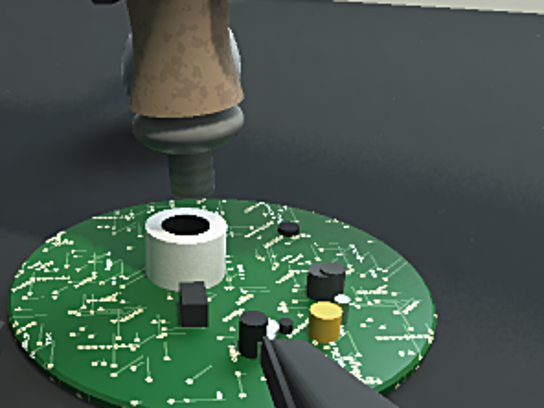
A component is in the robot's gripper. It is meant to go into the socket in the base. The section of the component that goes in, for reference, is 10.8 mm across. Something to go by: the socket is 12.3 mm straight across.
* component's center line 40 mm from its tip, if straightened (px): (195, 24)
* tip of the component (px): (192, 191)
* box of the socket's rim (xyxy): [161, 214, 210, 236]
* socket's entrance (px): (185, 224)
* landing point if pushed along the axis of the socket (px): (192, 220)
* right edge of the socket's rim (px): (210, 225)
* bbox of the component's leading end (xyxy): [172, 183, 213, 199]
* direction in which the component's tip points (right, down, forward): [0.10, 0.89, 0.45]
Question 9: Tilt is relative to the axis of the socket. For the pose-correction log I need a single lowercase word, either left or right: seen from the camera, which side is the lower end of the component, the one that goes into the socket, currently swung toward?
right
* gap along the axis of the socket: 8.0 mm
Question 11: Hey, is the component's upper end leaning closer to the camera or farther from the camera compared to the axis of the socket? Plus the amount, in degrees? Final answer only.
farther, 2°
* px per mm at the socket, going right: 4.1
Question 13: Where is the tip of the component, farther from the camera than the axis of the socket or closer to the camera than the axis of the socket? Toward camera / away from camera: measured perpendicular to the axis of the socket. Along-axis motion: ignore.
farther
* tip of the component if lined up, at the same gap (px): (186, 195)
